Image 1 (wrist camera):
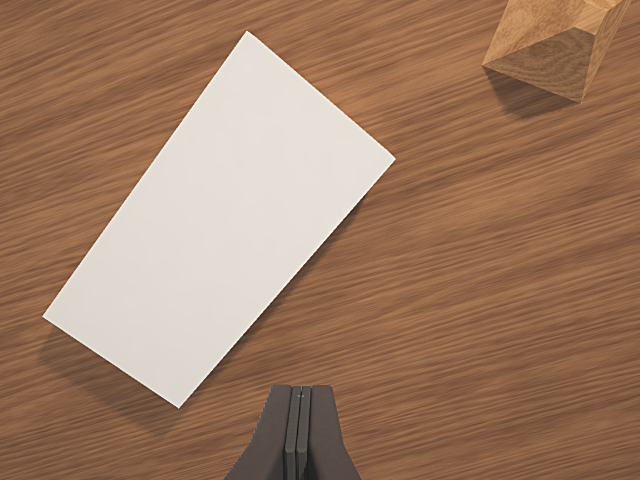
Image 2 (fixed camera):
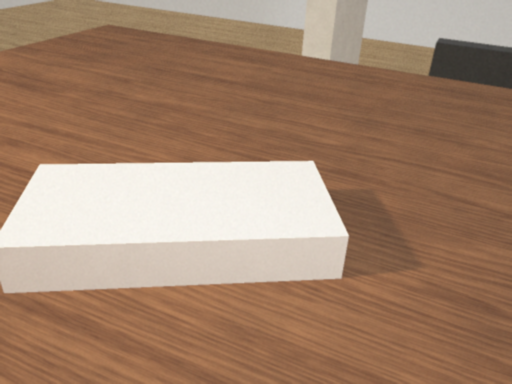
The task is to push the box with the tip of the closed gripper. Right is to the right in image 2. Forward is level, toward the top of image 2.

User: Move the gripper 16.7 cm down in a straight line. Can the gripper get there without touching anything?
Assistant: No
